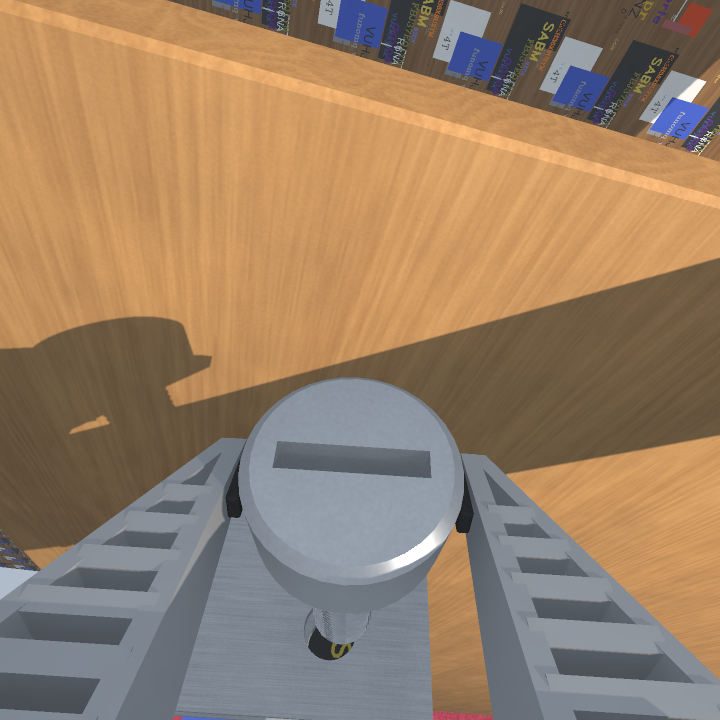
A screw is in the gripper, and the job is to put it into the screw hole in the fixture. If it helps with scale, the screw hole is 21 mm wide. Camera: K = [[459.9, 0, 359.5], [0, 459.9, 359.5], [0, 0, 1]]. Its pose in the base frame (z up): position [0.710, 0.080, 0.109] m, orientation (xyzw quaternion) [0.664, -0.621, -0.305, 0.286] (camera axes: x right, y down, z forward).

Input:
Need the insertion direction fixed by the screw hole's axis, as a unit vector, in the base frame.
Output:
[-1.00, 0.00, 0.00]
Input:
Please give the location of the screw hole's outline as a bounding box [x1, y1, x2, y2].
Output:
[303, 599, 357, 660]
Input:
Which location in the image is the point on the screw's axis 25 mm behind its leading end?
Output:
(343, 593)
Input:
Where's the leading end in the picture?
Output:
(342, 612)
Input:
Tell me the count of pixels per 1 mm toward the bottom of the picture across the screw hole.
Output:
2.9
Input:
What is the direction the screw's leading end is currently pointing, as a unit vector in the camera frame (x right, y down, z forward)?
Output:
[-0.04, 0.65, 0.76]
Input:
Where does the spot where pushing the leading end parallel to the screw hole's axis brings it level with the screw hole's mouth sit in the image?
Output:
(341, 628)
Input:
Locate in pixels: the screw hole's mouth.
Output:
(330, 628)
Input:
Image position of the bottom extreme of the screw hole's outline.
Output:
(329, 660)
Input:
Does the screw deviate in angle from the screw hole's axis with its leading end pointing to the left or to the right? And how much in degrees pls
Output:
0°
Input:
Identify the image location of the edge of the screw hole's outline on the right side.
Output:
(357, 629)
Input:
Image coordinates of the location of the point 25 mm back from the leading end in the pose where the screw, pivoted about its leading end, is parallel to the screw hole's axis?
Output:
(343, 593)
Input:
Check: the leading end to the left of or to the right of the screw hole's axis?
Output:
Right
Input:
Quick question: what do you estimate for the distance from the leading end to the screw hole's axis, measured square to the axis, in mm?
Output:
4.2
